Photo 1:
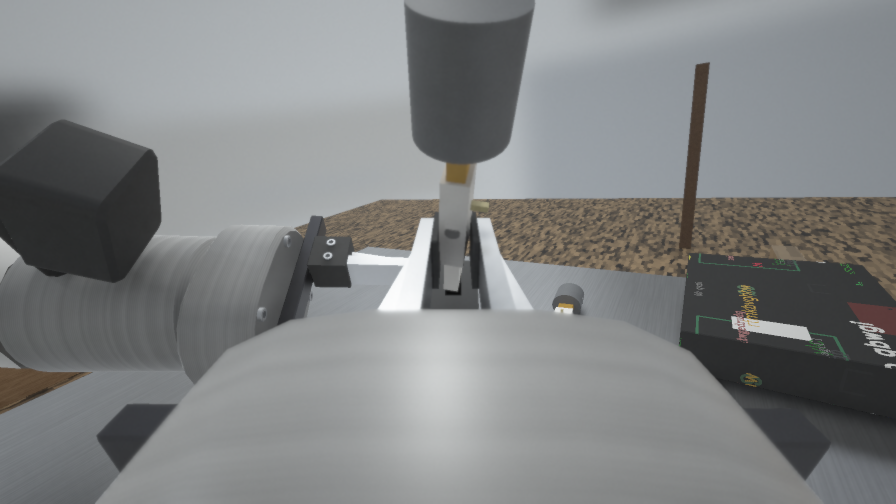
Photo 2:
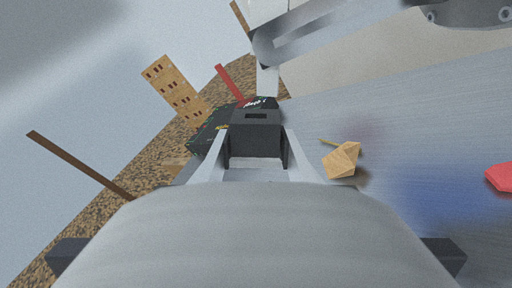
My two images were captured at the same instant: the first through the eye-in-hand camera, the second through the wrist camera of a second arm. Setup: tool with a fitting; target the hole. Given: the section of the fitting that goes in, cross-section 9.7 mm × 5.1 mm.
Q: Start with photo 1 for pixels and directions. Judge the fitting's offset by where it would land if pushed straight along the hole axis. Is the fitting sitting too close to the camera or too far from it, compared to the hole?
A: Too close

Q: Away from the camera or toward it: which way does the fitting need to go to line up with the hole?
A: away

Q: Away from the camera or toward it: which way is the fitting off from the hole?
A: toward

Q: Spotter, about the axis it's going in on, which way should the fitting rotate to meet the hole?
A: Counterclockwise

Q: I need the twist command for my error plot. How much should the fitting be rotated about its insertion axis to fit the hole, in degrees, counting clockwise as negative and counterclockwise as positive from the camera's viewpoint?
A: 10°

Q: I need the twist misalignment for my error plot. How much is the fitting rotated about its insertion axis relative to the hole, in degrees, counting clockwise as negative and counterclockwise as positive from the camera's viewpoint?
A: -10°

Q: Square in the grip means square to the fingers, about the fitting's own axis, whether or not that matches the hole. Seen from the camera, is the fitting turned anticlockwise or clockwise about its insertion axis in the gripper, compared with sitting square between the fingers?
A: Clockwise

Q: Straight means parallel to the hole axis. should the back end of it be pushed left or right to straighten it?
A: left
